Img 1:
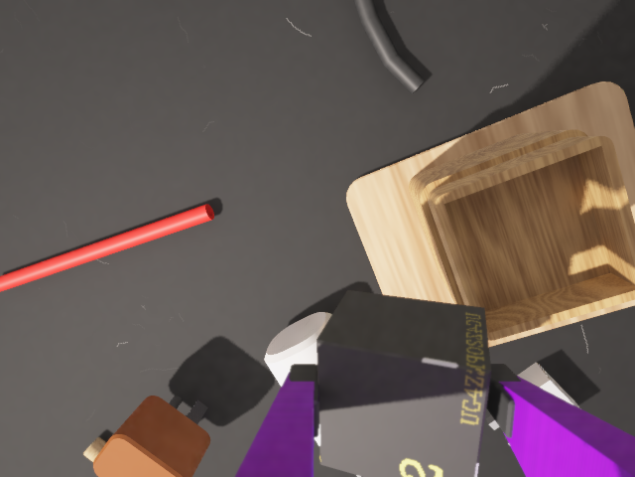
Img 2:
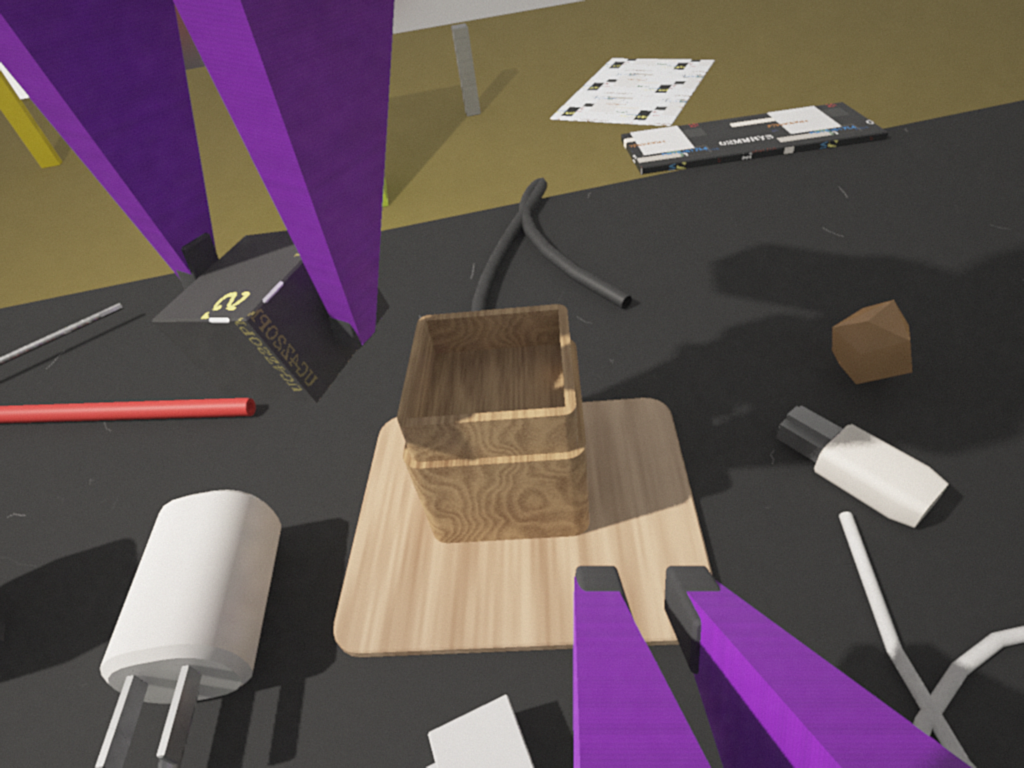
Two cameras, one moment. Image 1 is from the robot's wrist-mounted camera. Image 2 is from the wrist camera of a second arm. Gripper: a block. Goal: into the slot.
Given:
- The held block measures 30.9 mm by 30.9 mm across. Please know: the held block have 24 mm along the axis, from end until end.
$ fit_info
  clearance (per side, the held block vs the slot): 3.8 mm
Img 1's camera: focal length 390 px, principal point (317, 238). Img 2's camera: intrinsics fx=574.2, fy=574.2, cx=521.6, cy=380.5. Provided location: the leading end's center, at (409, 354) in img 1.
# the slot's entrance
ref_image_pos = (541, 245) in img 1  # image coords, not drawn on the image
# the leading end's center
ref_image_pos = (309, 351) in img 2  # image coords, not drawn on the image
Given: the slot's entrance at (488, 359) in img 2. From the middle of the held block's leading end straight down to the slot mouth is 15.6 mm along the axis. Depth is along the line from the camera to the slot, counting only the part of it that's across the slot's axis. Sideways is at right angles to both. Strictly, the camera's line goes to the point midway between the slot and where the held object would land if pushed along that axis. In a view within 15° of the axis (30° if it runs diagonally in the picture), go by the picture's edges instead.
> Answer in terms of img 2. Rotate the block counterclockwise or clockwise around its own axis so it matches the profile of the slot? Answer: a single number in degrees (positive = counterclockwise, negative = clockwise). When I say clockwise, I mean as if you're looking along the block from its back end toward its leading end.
22
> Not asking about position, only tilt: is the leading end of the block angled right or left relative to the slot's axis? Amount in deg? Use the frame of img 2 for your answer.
Right, 12°
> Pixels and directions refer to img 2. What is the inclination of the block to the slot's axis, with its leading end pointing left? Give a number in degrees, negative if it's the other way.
-12
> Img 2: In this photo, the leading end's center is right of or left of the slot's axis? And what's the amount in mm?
Left, 41.3 mm
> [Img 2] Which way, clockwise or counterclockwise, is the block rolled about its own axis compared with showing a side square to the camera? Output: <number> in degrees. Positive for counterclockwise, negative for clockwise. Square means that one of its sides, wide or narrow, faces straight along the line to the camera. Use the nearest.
31
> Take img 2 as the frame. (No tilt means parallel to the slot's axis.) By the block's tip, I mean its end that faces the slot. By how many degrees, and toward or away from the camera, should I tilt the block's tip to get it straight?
5 degrees, away from the camera.
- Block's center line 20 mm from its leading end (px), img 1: (396, 411)
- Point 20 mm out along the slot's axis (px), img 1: (582, 269)
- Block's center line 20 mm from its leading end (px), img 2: (256, 284)
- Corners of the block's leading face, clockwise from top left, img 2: (302, 310), (388, 309), (317, 402), (228, 394)
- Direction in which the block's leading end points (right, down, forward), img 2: [0.33, 0.68, 0.65]
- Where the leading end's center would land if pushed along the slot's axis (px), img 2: (331, 397)
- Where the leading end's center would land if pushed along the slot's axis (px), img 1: (403, 326)
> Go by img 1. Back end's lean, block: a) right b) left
b
